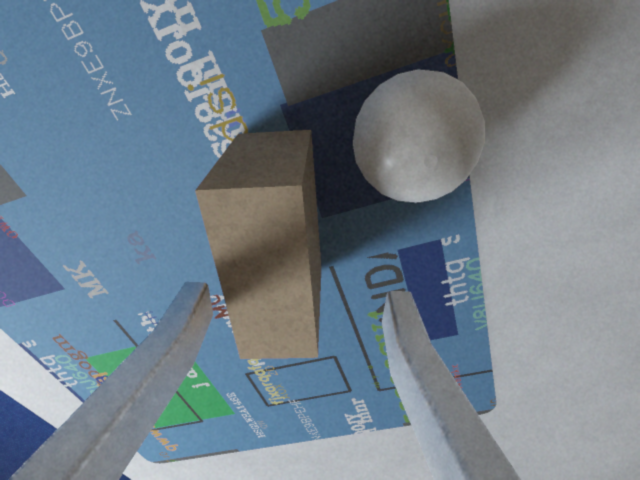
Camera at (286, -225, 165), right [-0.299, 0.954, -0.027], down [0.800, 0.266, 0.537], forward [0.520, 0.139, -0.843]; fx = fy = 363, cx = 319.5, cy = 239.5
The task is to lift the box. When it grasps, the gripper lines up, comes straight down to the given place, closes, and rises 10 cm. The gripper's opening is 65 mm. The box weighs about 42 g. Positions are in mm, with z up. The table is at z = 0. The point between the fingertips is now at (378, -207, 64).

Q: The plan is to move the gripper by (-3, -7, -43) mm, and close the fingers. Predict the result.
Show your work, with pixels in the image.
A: Open fingertips: (223, 229) and (361, 235)
Their height above the table: 21 mm
Way in: clear.
The fingers overlap it by 41 mm from their tips.
Width at the pads: 33 mm
Once gripped, the pads press on it head-on.
Weight: about 42 g
Center of mass: (276, 241), 1 mm horizontally from the middle of where it's gripped
The pads can hold that.
Answer: It's held firmly, and lifts cleanly.

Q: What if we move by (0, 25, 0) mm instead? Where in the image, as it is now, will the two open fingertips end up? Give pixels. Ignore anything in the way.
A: (275, 316) and (444, 323)

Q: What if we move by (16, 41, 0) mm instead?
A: (304, 352) and (461, 359)
